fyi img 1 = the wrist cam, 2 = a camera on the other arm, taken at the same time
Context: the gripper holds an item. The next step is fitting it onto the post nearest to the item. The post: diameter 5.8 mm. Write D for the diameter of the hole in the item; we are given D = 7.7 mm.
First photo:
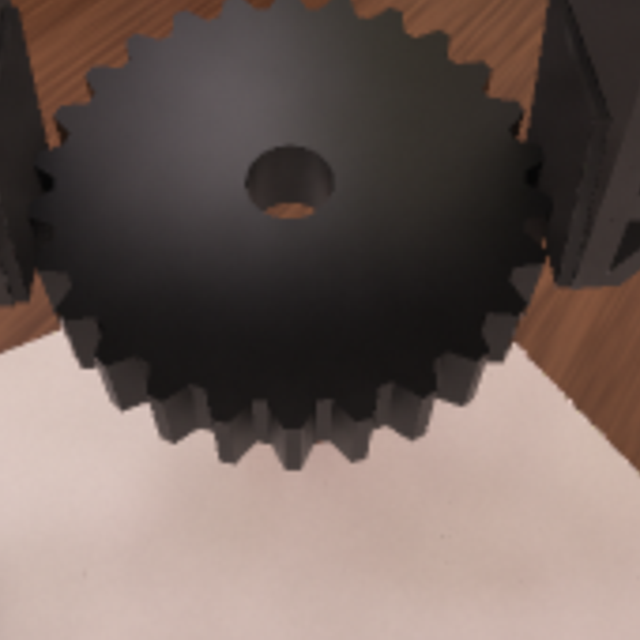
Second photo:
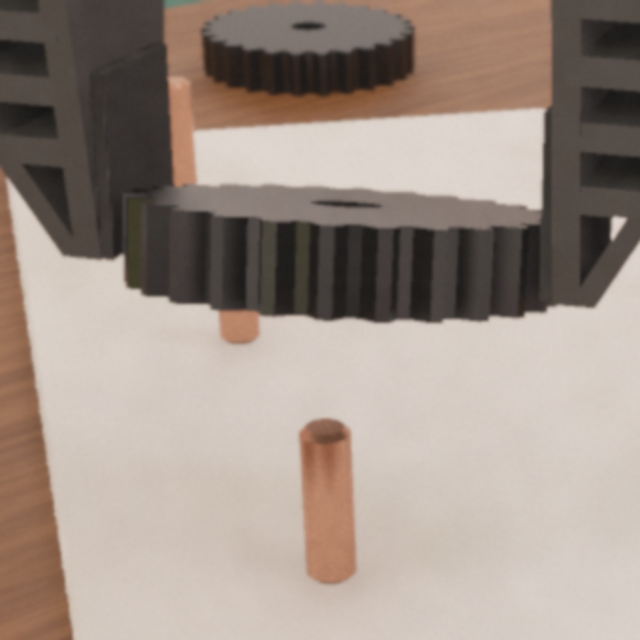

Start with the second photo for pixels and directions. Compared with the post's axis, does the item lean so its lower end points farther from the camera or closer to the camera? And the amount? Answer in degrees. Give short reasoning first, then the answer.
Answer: If it were straight, the item would be seen about 69° from end-on
It's seen about 82° from end-on
Its upper end leans 82 - 69 = 13° farther from the camera, so its lower end points closer to the camera
Final answer: Closer, 13°
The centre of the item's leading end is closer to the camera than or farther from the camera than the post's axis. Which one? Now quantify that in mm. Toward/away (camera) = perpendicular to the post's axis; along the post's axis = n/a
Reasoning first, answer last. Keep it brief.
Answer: The second photo: lower end at (344, 290), post at (324, 426)
The first photo: lower end at (290, 237), post at (311, 322)
Let g be the gap along the axis, d the offset away from the second photo's camera, and s the offset to the right in the second photo
s ≈ 2.7 mm
In the second photo it looks 14.4 mm out along the axis: 0.9 g + 0.43 d = 14.4
In the first photo it looks 8.0 mm out along the axis: 0.67 g - 0.7 d - 0.26 s = 8.0
Solving: g = 15.1 mm, d = 2.0 mm
Final answer: Farther, 2.0 mm
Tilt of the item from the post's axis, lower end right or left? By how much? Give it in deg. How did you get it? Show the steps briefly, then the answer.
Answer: Lower end at (344, 290)
10 mm back along its center line: (347, 196)
If it were straight, that would be at (340, 201)
The difference has a component of 7.3 px right
At about 9.59 px/mm, that's 7.3 / 9.59 = 0.8 mm
Its upper end leans asin(0.8 / 10) = 5° that way, so its lower end points left
Final answer: Left, 5°
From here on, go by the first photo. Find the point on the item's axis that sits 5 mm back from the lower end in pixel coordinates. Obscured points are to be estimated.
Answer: (290, 207)
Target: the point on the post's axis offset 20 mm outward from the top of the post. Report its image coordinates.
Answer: (310, 177)
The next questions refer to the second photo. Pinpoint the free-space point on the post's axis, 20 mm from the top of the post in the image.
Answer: (316, 253)
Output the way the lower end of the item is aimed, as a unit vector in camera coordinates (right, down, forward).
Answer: [-0.07, 0.97, 0.23]
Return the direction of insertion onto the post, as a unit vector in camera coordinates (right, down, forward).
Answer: [-0.03, 0.88, 0.47]
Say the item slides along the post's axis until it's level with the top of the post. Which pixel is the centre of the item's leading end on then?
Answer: (349, 418)
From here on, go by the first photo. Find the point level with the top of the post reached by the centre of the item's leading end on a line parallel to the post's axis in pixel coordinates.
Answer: (293, 342)
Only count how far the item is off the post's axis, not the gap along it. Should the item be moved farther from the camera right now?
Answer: Yes
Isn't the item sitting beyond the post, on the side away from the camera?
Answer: No
